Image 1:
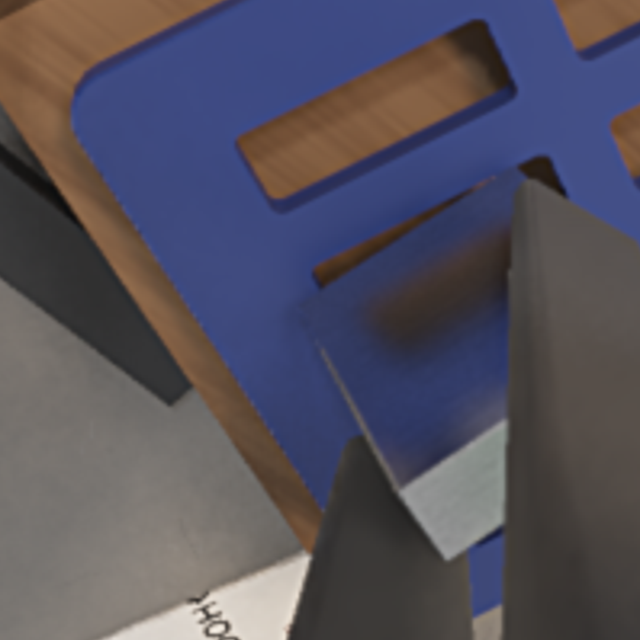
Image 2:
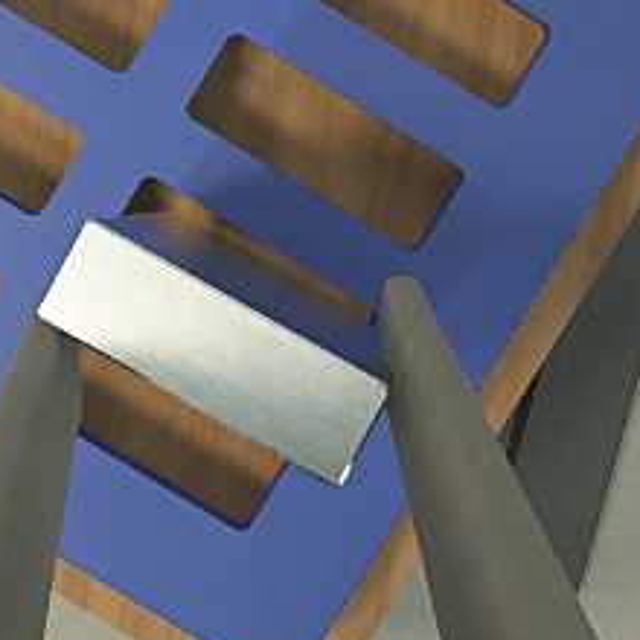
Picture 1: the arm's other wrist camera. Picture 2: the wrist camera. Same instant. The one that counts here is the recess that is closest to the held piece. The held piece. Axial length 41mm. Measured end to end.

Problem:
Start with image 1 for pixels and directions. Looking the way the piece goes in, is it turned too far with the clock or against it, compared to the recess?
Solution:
Against it
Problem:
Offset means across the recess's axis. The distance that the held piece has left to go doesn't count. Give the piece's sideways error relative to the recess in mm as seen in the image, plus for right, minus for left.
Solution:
-3.3 mm
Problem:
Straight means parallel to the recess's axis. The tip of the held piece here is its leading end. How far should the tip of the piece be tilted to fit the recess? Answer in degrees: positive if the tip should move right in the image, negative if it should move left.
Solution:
+8.6°
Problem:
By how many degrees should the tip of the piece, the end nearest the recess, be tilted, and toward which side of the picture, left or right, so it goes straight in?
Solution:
8.6° to the right
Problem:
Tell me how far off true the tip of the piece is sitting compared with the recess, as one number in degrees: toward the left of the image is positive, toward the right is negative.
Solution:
8.6°
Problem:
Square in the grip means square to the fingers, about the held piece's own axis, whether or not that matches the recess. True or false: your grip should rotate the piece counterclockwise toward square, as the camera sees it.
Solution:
True
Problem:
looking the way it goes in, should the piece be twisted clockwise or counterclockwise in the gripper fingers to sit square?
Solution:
counterclockwise
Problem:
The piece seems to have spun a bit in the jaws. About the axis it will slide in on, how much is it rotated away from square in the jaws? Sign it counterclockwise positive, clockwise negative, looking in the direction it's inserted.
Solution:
-30.6°
